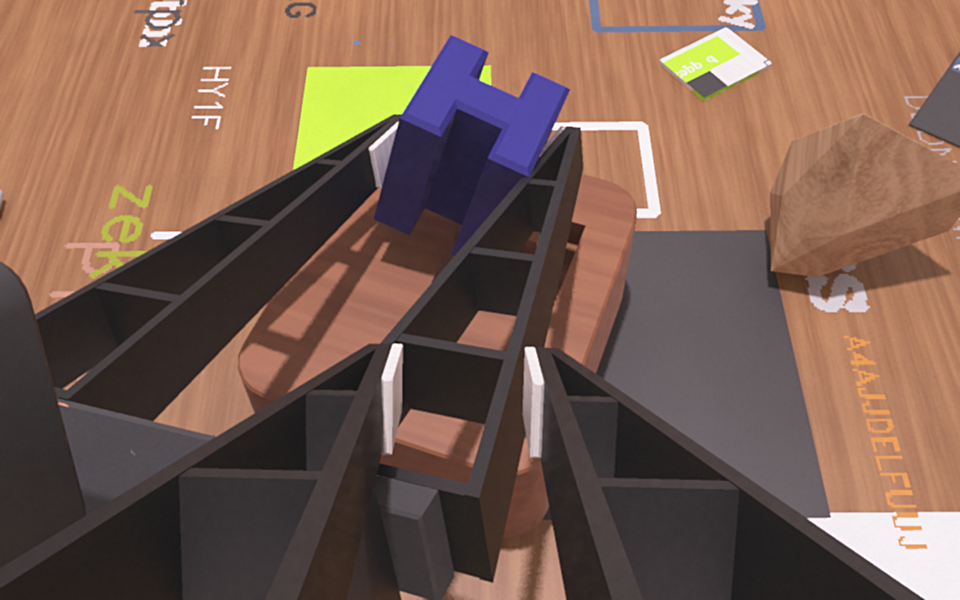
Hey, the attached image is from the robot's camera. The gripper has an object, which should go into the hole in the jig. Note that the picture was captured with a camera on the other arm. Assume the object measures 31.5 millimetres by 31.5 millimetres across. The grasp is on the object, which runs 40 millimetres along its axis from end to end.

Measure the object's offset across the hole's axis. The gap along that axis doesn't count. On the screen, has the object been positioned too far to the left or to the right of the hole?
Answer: It has been positioned too far to the left.
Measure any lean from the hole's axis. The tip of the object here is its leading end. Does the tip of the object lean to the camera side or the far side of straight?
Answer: It leans to the far side, by 3°.
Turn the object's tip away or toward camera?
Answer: toward
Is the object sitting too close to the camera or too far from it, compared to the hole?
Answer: Too far
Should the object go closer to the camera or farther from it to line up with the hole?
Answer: Closer
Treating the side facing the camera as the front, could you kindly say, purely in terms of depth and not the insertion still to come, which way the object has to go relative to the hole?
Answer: Toward the front
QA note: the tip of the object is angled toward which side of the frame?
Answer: Left
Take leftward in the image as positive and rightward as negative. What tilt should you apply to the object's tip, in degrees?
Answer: -14°
